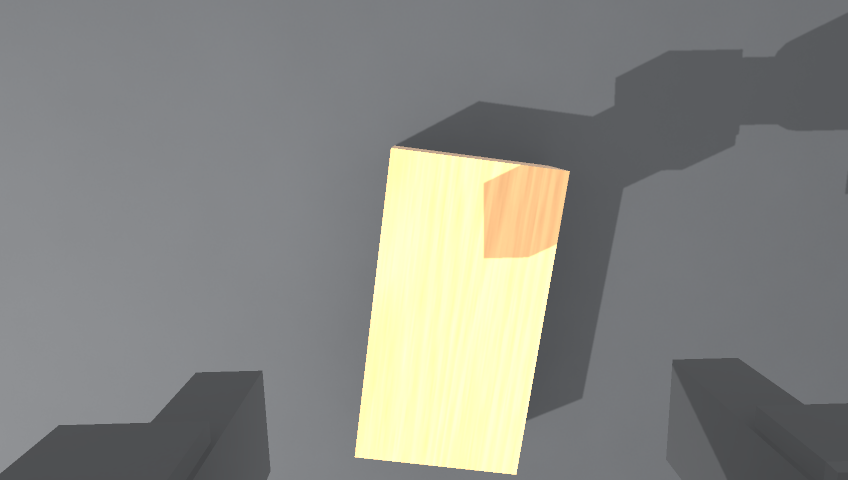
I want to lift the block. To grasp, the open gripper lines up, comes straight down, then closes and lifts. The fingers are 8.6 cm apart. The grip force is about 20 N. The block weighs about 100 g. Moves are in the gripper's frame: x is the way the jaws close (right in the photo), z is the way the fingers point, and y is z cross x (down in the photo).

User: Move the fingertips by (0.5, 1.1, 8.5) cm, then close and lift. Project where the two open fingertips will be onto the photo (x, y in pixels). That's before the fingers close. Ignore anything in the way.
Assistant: (343, 330) and (577, 324)

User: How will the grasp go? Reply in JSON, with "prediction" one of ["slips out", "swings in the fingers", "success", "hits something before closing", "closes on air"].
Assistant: {"prediction": "success"}

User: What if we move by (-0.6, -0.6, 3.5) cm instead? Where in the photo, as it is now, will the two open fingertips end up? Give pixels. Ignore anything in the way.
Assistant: (275, 335) and (590, 327)

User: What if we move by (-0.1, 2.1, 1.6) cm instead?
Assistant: (285, 466) and (630, 456)

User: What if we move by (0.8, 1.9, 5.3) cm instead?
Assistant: (340, 389) and (614, 382)

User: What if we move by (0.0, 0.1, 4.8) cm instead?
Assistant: (309, 342) and (597, 335)

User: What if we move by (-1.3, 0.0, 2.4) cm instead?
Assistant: (239, 373) and (575, 364)

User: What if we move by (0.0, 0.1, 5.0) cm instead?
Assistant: (310, 338) and (594, 330)
